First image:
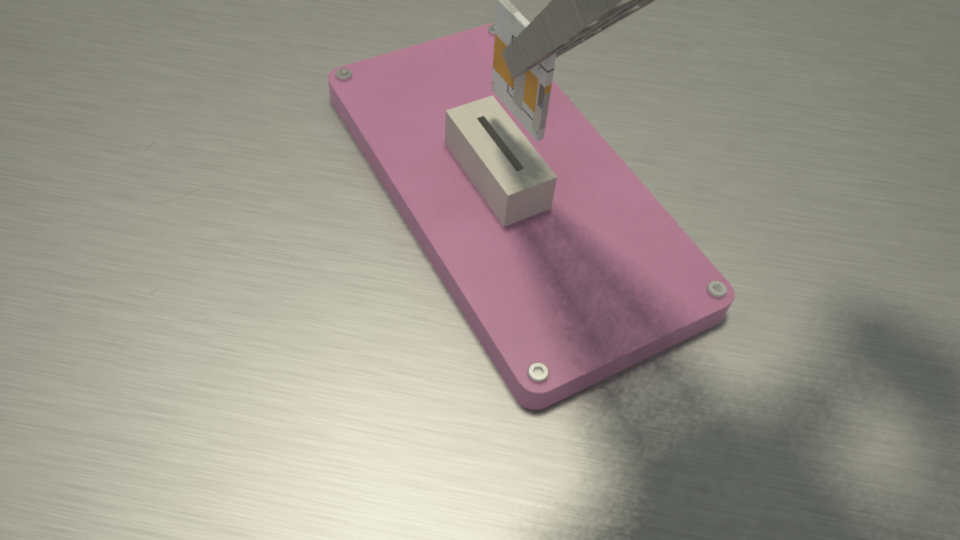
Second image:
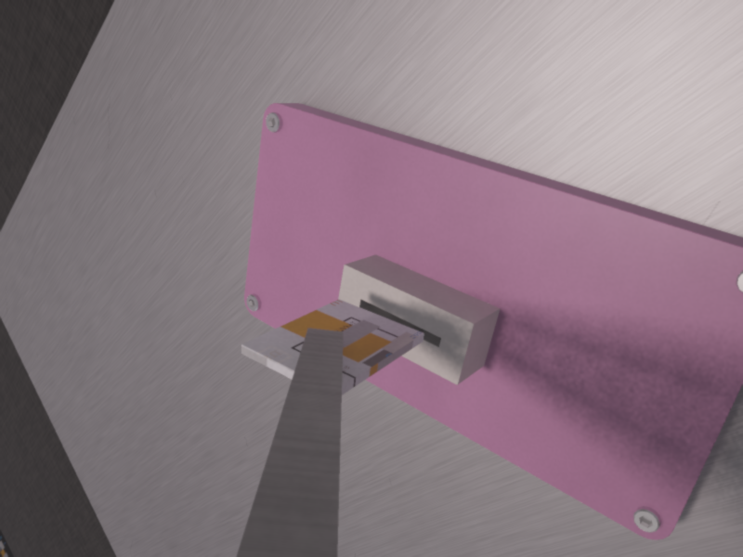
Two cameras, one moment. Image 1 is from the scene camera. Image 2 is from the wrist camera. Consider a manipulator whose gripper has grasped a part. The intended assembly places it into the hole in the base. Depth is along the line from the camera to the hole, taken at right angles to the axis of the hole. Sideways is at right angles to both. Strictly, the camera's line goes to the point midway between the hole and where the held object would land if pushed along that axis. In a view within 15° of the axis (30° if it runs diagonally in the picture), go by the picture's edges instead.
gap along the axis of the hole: 10.2 mm
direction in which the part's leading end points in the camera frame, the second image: [0.58, -0.26, 0.77]
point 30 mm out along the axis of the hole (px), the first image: (508, 61)
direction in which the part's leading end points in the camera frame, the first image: [-0.04, 0.56, 0.83]
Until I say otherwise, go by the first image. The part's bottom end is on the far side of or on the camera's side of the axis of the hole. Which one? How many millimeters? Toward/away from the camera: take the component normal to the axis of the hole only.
1.8 mm to the far side
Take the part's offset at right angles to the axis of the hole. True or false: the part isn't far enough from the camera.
False
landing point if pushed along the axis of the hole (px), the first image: (513, 140)
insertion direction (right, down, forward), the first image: [-0.06, 0.59, 0.80]
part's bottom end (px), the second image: (379, 319)
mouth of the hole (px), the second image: (398, 322)
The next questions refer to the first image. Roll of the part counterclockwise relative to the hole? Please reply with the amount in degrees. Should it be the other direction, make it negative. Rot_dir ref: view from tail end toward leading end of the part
4
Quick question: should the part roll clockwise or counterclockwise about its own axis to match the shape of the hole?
clockwise
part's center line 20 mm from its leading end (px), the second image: (324, 349)
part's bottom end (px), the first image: (516, 114)
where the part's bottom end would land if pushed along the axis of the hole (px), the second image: (404, 308)
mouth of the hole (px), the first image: (499, 142)
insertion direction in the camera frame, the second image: [0.59, -0.21, 0.78]
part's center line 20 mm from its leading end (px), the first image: (522, 59)
